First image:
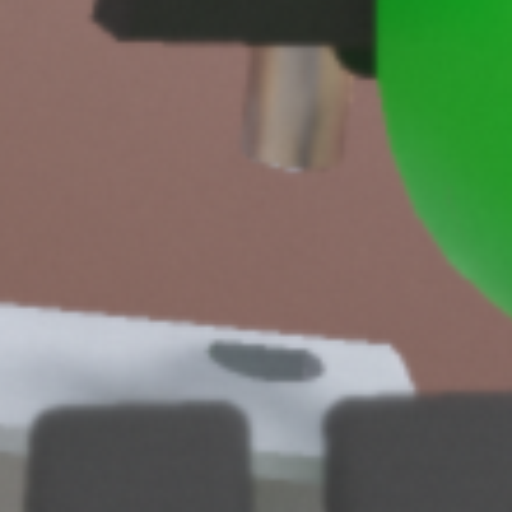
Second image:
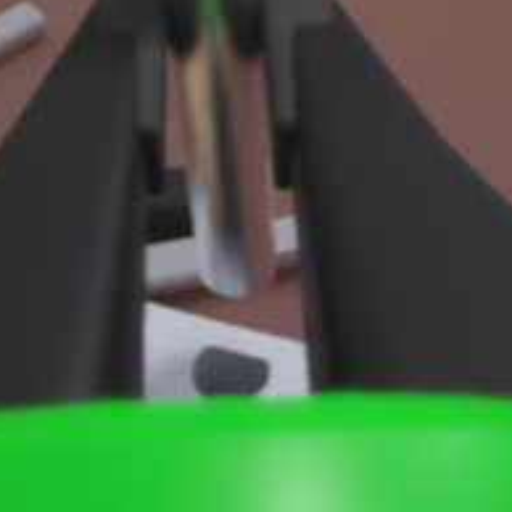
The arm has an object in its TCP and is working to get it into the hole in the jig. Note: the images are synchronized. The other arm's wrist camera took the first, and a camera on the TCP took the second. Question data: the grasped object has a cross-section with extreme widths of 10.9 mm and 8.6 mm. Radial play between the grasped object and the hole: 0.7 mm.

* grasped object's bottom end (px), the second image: x=238, y=268
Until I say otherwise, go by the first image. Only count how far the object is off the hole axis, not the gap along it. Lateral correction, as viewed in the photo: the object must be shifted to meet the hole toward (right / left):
Right
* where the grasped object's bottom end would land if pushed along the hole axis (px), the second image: x=242, y=344
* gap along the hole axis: 20.5 mm
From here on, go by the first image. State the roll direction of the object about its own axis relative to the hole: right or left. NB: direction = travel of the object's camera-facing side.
right
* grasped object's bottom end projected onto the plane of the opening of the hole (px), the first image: x=259, y=339
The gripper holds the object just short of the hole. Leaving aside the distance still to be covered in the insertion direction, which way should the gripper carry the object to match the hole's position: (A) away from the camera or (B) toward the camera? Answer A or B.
B
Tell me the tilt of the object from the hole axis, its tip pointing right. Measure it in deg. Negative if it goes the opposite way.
3
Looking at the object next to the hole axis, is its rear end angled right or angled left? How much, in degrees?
left, 3 degrees
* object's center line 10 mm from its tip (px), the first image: x=301, y=62
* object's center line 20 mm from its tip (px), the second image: x=228, y=171
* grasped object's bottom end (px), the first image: x=290, y=155
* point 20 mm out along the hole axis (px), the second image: x=225, y=298
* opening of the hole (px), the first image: x=266, y=359
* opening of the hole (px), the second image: x=230, y=371
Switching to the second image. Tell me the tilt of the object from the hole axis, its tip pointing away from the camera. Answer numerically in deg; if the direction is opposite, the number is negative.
-3
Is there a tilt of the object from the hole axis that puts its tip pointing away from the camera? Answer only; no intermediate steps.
no
